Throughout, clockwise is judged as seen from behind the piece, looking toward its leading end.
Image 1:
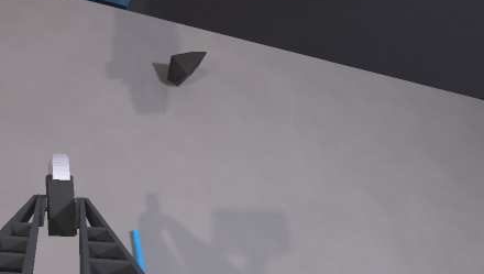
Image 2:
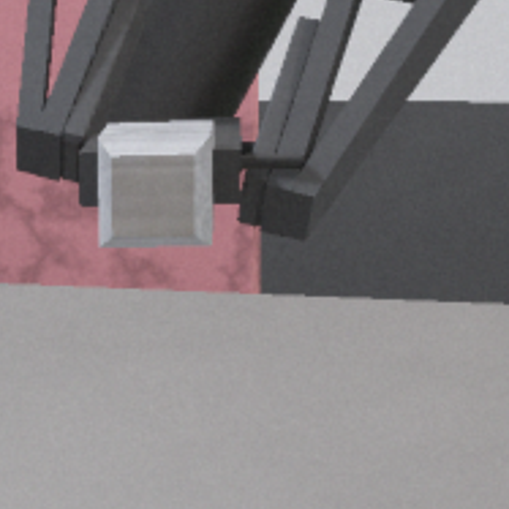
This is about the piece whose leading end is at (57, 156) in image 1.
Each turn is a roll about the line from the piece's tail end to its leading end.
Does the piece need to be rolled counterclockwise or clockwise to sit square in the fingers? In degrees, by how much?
14 deg counterclockwise

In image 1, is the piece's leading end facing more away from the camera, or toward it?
away
